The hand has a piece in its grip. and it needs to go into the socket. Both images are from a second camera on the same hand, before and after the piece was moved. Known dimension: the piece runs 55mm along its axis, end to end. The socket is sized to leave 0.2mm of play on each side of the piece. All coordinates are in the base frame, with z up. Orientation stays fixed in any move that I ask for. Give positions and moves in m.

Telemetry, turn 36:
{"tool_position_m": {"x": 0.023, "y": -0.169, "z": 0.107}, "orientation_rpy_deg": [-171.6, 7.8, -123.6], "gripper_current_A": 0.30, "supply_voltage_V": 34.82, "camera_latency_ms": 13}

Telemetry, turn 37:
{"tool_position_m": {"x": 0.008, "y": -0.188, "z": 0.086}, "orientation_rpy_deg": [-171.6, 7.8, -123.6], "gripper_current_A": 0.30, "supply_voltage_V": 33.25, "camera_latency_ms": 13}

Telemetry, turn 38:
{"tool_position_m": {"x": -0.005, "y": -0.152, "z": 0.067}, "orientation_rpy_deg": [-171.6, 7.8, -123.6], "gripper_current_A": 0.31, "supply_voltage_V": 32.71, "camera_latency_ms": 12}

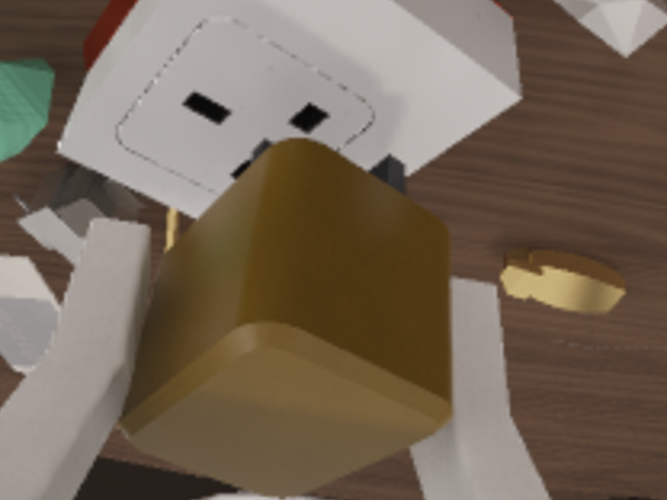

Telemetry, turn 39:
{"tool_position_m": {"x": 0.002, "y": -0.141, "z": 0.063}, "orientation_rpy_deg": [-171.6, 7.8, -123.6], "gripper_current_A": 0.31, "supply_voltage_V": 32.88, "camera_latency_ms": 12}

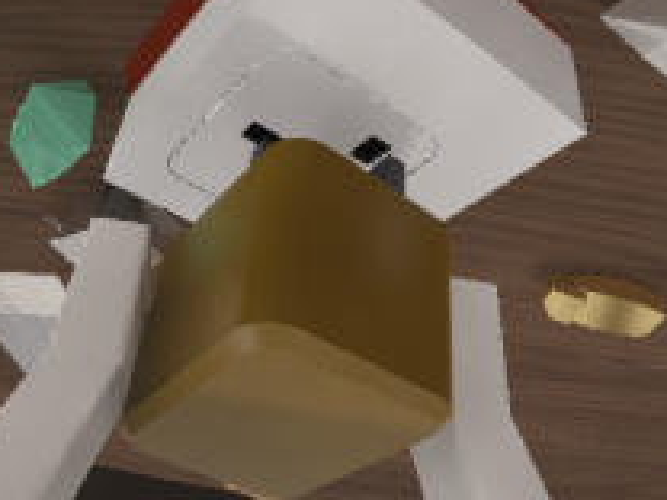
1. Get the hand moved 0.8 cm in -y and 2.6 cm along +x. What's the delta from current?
{"x": 0.026, "y": -0.008, "z": 0.000}
